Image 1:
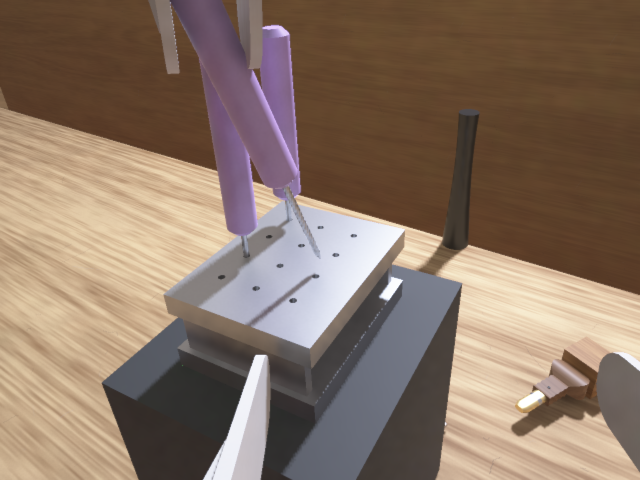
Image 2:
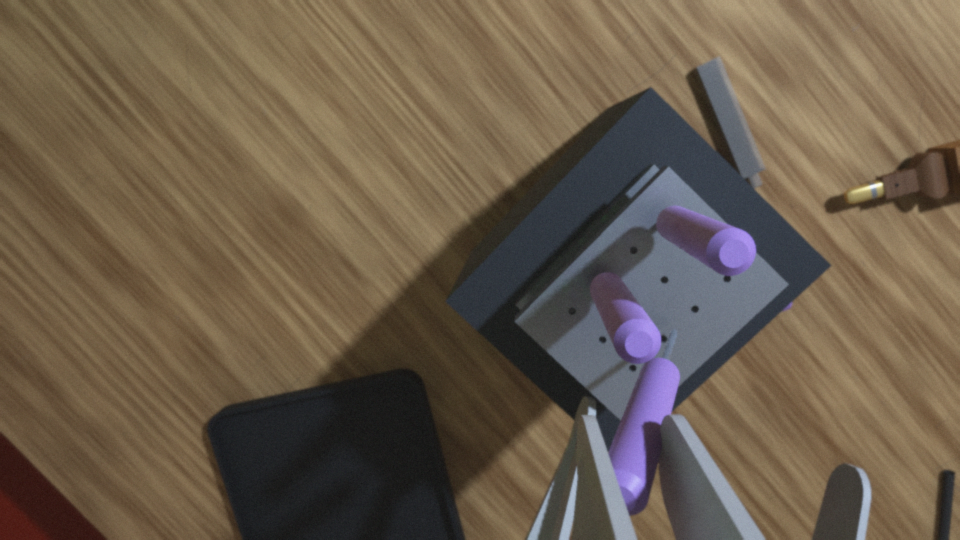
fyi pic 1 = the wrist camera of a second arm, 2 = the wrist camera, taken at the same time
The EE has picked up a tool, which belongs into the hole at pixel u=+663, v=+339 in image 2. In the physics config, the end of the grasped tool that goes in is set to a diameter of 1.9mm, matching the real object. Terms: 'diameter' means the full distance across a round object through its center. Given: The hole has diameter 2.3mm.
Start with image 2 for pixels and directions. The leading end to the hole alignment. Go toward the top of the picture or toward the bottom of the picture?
down
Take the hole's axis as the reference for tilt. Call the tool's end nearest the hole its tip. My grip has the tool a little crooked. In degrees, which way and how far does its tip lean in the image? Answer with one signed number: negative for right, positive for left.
-18°
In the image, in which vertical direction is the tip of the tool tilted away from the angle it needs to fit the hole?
Up
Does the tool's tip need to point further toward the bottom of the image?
Yes
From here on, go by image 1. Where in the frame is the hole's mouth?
[315, 276]
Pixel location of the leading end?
[320, 258]
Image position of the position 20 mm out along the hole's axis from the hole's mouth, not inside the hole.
[312, 218]
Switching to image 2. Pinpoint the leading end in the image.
[675, 329]
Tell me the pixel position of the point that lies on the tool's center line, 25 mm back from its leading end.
[664, 363]
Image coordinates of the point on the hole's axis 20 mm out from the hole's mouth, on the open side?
[678, 359]
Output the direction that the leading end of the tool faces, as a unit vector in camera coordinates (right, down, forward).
[0.38, -0.28, 0.88]
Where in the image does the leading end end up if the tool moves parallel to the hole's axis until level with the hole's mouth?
[672, 326]
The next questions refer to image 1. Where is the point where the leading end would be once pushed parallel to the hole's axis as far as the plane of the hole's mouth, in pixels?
[320, 267]
